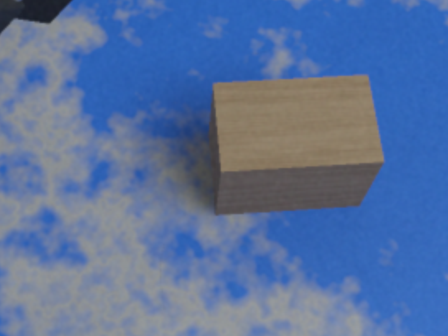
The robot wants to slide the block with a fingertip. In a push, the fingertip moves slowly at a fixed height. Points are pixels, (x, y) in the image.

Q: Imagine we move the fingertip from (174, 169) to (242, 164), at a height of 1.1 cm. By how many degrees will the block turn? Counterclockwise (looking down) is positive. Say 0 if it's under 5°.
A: 0

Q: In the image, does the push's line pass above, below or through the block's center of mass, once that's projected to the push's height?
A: Through it
